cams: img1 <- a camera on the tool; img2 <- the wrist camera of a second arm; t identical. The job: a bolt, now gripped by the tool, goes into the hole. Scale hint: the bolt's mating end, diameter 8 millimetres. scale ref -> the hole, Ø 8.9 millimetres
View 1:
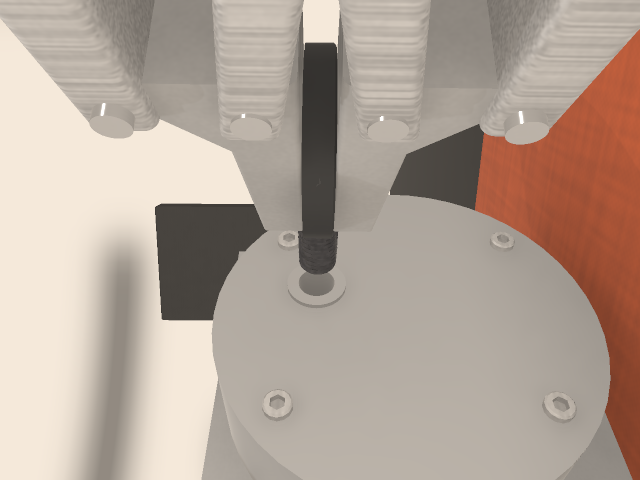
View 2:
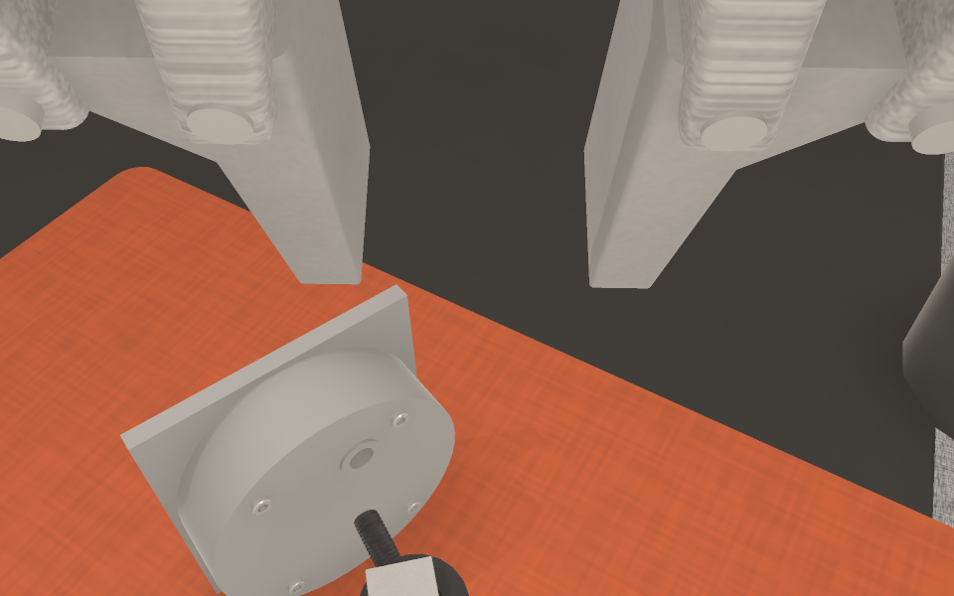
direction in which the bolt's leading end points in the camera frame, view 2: [-0.49, -0.65, 0.58]
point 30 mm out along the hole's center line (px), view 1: (316, 185)
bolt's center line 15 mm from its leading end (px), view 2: (387, 559)
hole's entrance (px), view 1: (316, 282)
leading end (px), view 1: (317, 260)
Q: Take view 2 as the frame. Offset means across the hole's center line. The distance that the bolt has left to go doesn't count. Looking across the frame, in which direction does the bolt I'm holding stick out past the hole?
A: To the left.
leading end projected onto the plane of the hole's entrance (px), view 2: (334, 476)
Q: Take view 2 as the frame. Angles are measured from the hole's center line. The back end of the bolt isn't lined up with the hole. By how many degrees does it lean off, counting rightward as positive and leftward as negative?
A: -8°
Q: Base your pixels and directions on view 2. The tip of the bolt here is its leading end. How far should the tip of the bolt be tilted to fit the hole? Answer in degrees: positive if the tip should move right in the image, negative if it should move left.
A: -8°
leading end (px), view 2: (365, 517)
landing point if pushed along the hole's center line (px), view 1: (317, 313)
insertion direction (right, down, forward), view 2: [-0.61, -0.58, 0.54]
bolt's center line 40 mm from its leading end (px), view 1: (319, 104)
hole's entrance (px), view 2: (361, 458)
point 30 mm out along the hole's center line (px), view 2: (416, 528)
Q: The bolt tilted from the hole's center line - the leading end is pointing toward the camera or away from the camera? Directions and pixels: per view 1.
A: away
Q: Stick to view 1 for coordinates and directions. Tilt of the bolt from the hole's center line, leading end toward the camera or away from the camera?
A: away
